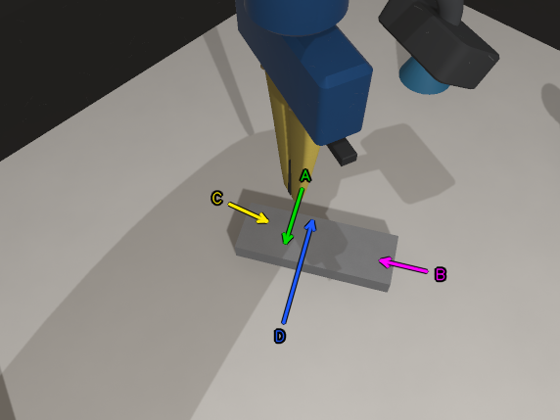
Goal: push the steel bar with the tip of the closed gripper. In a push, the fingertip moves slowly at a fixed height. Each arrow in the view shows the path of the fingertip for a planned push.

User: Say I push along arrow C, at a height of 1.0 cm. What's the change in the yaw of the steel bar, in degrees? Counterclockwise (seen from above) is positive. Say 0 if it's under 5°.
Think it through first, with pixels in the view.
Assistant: The push goes from [229, 204] to [266, 221].
In the view, it goes mostly right.
The center of mass is at [316, 245].
The push's line passes through the center of mass.
Pushing right, through the center of mass, slides it with almost no turn.
Answer: 0
